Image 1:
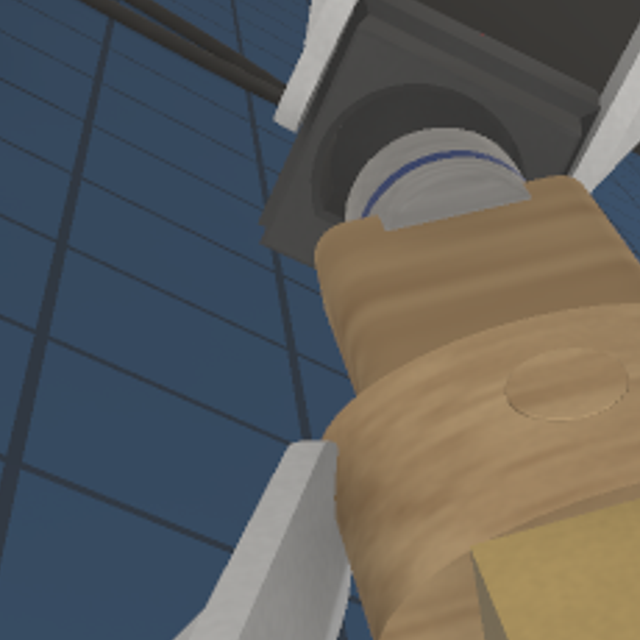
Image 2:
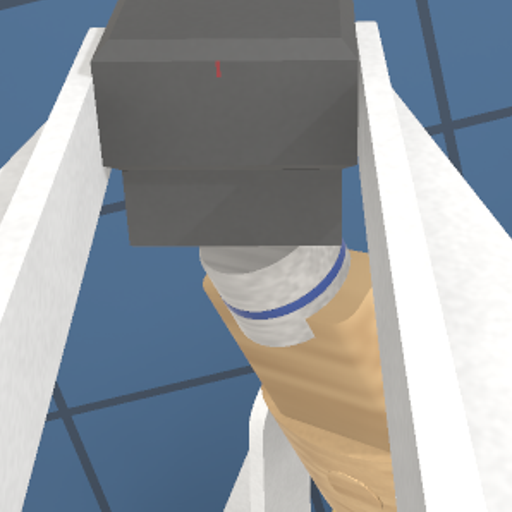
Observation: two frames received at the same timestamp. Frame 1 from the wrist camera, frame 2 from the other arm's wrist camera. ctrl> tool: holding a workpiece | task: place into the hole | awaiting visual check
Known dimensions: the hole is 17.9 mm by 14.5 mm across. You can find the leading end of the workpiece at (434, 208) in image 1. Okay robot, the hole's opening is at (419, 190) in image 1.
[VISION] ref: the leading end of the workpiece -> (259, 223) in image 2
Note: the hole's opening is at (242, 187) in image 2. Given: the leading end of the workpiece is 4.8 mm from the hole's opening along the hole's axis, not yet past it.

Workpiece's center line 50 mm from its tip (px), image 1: (622, 560)
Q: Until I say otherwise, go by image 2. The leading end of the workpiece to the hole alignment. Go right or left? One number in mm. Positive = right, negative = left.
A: -2
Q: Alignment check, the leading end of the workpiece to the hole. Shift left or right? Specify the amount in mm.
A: Left, 2 mm
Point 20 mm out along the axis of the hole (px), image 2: (249, 325)
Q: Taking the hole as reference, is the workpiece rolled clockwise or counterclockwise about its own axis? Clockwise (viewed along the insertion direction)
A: Counterclockwise
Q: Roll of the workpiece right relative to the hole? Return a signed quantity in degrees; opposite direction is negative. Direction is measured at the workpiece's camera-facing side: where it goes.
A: -34
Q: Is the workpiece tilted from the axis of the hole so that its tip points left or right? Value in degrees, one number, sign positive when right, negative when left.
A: -22
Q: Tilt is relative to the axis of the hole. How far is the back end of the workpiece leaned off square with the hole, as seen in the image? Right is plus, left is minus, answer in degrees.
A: 22°
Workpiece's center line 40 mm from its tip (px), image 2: (379, 437)
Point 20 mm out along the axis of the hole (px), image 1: (400, 245)
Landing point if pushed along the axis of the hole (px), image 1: (438, 196)
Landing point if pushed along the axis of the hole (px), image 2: (257, 188)
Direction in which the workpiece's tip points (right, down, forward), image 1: [-0.34, -0.50, 0.80]
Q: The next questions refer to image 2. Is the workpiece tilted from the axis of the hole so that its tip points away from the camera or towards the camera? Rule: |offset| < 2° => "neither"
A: Towards
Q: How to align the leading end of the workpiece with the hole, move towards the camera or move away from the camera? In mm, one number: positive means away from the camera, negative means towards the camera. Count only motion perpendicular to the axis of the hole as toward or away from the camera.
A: 0
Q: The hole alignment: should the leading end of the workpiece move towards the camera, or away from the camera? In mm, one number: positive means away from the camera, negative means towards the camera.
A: 0
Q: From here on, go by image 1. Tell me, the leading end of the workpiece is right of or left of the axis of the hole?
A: Right
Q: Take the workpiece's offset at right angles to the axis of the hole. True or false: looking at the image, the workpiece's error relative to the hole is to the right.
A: True
